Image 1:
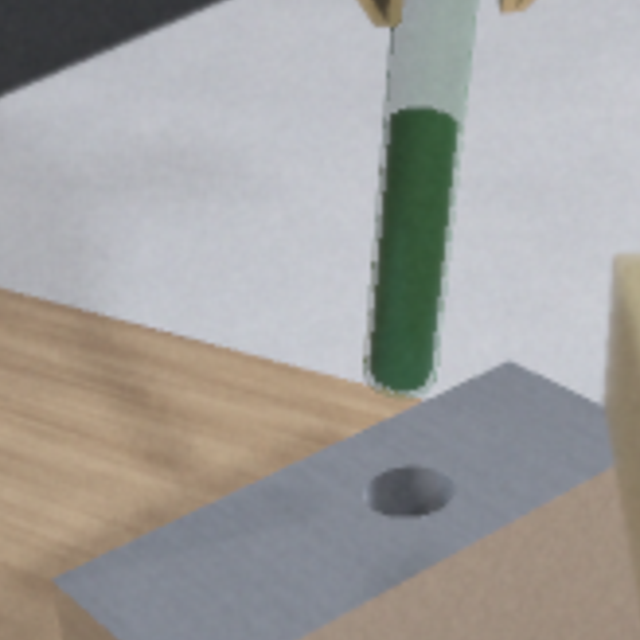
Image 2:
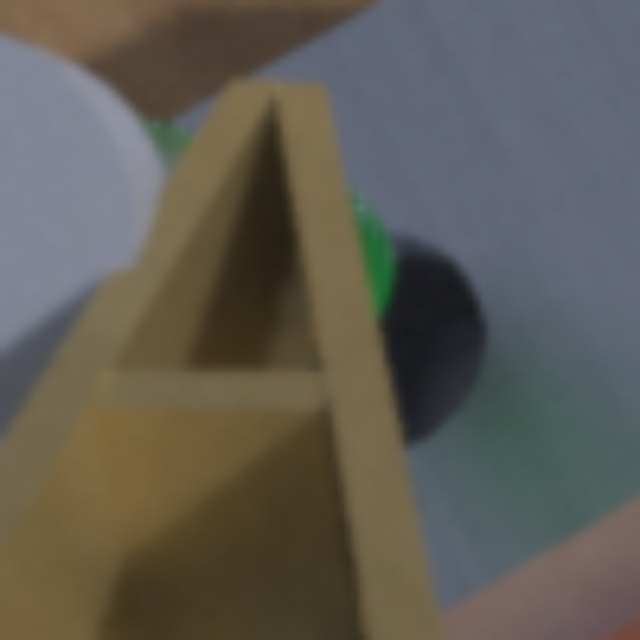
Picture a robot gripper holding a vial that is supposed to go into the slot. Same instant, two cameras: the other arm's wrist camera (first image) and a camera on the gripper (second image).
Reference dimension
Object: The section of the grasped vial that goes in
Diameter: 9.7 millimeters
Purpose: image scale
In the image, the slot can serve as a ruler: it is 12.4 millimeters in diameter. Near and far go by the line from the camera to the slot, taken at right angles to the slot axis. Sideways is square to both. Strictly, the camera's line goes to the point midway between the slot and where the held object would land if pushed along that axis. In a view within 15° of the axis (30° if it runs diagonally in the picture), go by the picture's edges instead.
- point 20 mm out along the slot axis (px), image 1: (398, 360)
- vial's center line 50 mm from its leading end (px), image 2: (67, 251)
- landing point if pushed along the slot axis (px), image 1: (407, 486)
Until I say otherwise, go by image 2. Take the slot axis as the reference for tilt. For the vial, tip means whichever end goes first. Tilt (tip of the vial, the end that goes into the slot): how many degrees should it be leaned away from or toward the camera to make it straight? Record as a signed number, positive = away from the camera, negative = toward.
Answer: -10°
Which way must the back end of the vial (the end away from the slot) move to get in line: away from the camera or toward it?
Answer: Away from the camera
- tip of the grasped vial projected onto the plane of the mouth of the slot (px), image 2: (375, 318)
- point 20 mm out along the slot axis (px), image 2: (275, 283)
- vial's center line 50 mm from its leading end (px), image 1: (432, 31)
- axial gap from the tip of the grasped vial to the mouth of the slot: 17 mm
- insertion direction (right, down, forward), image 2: [0.02, 0.25, 0.97]
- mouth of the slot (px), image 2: (373, 342)
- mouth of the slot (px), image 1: (408, 491)
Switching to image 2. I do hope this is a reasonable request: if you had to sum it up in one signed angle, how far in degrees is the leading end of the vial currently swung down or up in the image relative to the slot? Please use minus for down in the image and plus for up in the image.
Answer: +4°
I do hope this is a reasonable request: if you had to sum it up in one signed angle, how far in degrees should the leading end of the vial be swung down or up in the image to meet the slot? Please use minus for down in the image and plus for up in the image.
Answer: -4°
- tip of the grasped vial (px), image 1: (399, 379)
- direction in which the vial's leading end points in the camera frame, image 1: [-0.06, 0.86, 0.51]
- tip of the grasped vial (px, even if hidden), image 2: (296, 269)
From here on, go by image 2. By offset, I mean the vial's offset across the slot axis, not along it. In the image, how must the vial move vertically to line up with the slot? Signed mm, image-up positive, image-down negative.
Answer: -1 mm
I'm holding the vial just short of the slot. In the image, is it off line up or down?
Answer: up
